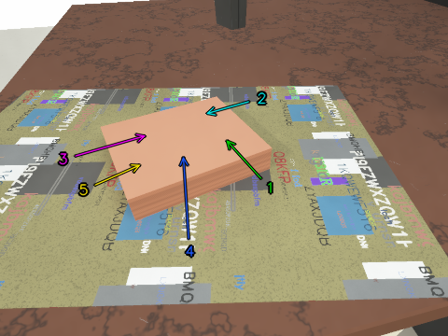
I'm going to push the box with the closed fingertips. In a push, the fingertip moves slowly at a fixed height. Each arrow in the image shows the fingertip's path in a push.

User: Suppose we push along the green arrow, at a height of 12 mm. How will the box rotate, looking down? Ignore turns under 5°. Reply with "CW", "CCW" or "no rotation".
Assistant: CCW
